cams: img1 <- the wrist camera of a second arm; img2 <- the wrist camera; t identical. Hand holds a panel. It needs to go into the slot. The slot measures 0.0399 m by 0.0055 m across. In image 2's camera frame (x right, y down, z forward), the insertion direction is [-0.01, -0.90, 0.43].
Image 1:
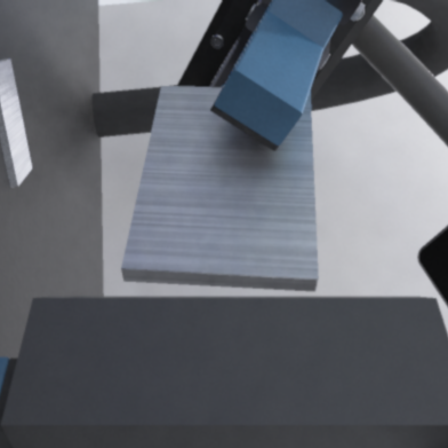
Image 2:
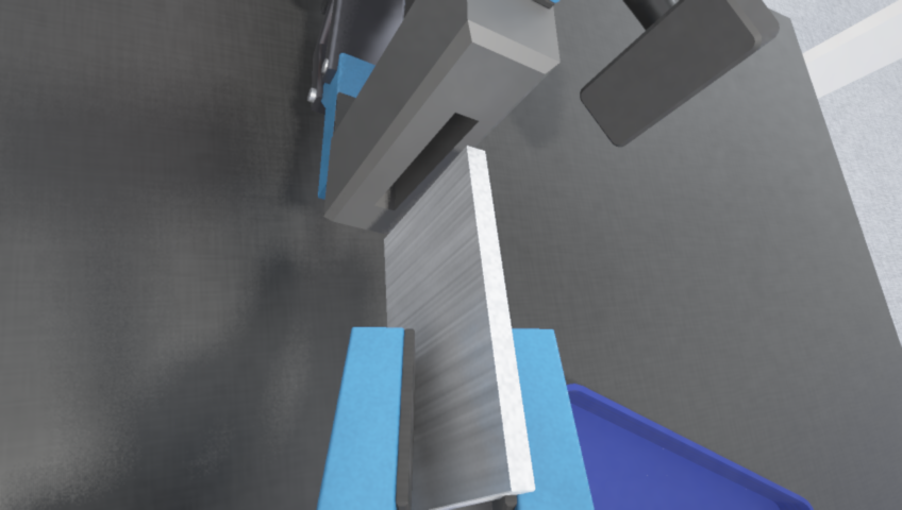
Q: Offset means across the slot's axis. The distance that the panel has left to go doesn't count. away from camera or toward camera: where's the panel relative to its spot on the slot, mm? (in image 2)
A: away from camera, 2 mm
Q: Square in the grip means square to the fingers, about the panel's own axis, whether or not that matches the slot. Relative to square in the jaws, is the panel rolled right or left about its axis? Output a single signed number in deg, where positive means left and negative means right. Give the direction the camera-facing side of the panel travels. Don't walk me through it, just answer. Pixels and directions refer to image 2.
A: -28
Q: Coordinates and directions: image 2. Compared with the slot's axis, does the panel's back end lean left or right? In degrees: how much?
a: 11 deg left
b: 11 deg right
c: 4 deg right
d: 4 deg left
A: c
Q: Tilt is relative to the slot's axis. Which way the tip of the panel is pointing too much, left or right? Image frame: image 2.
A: It points too much to the left.
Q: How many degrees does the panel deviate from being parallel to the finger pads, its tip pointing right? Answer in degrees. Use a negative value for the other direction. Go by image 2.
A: -5
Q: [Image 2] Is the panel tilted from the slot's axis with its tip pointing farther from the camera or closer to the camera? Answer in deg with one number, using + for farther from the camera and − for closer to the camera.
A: 3
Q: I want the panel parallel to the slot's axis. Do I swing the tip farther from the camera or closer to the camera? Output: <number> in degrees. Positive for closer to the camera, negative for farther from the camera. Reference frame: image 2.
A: 3
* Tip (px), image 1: (218, 280)
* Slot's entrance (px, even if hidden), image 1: (223, 316)
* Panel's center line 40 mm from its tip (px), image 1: (230, 149)
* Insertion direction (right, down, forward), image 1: [0.00, 0.75, -0.66]
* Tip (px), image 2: (428, 199)
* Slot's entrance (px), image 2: (420, 168)
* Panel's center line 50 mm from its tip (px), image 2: (448, 432)
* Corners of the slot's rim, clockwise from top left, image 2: (455, 112), (479, 121), (394, 210), (374, 205)
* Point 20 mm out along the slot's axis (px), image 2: (419, 249)
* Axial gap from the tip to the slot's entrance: 7 mm
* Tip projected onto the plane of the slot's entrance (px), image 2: (429, 173)
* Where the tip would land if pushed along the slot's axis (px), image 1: (219, 307)
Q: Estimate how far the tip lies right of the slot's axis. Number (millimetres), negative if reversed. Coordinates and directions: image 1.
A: -1
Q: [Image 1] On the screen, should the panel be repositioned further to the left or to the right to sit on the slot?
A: It should be repositioned further to the right.
